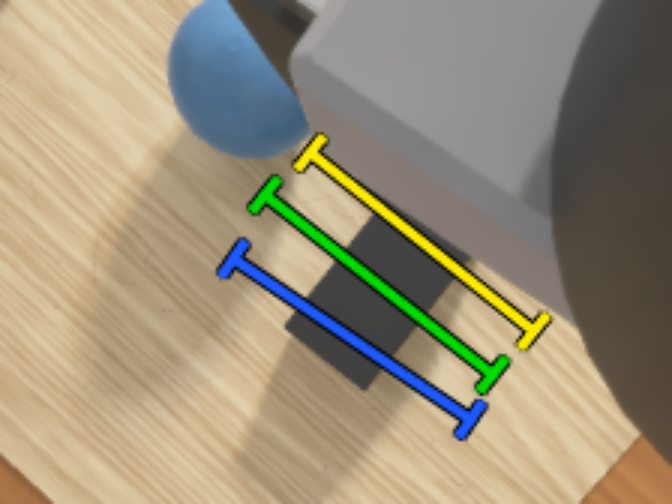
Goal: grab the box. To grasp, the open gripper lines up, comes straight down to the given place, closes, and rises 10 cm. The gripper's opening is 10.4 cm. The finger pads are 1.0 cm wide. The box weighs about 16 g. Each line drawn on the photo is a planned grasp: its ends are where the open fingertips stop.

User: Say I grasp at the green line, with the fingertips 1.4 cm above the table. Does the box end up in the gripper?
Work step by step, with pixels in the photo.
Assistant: Open fingertips: (264, 194) and (492, 374)
Way in: clear.
The fingers overlap it by 1.1 cm from their tips.
Width at the pads: 3.4 cm
Once gripped, the pads press on it head-on.
Weight: about 16 g
Center of mass: (388, 280), 0.4 cm horizontally from the middle of where it's gripped
The pads can hold that.
Answer: Yes
